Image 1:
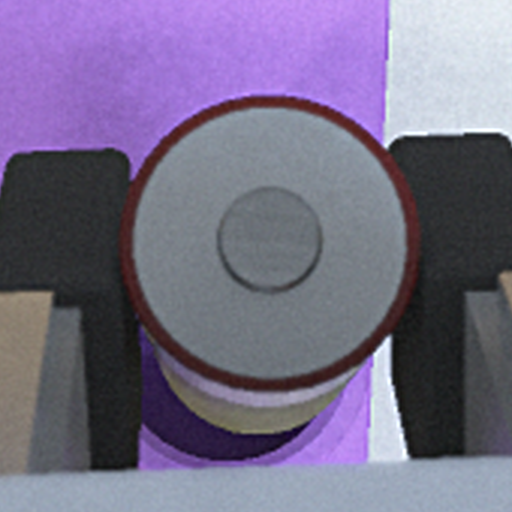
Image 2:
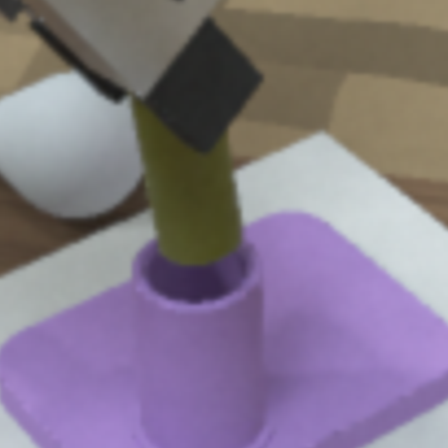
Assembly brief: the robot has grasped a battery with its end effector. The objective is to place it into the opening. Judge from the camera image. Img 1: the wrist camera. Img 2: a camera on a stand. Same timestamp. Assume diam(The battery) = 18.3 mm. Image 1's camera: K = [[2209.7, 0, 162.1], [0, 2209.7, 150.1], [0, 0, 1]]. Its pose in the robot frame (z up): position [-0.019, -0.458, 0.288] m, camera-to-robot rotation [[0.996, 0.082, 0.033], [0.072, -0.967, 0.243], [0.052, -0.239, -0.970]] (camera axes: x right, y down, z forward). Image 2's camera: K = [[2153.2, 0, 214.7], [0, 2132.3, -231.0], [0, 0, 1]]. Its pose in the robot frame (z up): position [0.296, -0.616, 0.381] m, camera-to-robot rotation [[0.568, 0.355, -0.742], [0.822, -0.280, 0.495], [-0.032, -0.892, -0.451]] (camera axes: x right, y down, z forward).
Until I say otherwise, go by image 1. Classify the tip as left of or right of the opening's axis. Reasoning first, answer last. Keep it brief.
Tip at [256, 331], opening at [226, 347]
Gap along the axis ≈ 8.7 mm
Pushed straight in, it lands at [248, 346]
Its miss has a component of 21.3 px right
Scale that way ≈ 10.69 px/mm
Offset = 21.3 / 10.69 = 2.0 mm
Final answer: right
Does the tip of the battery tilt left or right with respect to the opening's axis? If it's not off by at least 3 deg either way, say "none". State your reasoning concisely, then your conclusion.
Tip at [256, 331]
50 mm back along its center line: [265, 269]
If it were straight, that would be at [325, 213]
The difference has a component of 60.4 px left
At about 14.78 px/mm, that's 60.4 / 14.78 = 4.1 mm
Its upper end leans asin(4.1 / 50) = 5° that way, so its tip points right
Final answer: right
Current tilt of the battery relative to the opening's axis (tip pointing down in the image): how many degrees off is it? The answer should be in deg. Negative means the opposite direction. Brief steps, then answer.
Tip at [256, 331]
50 mm back along its center line: [265, 269]
If it were straight, that would be at [325, 213]
The difference has a component of 55.5 px down in the image
At about 14.56 px/mm, that's 55.5 / 14.56 = 3.8 mm
Its upper end leans asin(3.8 / 50) = 4° that way, so its tip points up in the image
Final answer: -4
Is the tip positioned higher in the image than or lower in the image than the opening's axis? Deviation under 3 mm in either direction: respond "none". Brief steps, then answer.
Tip at [256, 331], opening at [226, 347]
Gap along the axis ≈ 8.7 mm
Pushed straight in, it lands at [248, 346]
Its miss has a component of 0.9 px up in the image
Scale that way ≈ 10.64 px/mm
Offset = 0.9 / 10.64 = 0.1 mm
Final answer: none
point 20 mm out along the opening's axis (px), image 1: [245, 311]
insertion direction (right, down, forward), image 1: [-0.05, 0.24, 0.97]
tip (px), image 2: [201, 238]
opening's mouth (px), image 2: [196, 266]
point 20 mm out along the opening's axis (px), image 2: [192, 190]
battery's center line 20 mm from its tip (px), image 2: [186, 160]
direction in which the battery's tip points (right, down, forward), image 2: [0.14, 0.89, 0.43]
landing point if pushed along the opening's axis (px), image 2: [202, 270]
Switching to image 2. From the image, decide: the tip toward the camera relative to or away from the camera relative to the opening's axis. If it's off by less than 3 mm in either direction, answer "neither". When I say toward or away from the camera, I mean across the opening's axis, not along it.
neither
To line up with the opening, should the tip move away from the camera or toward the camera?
away
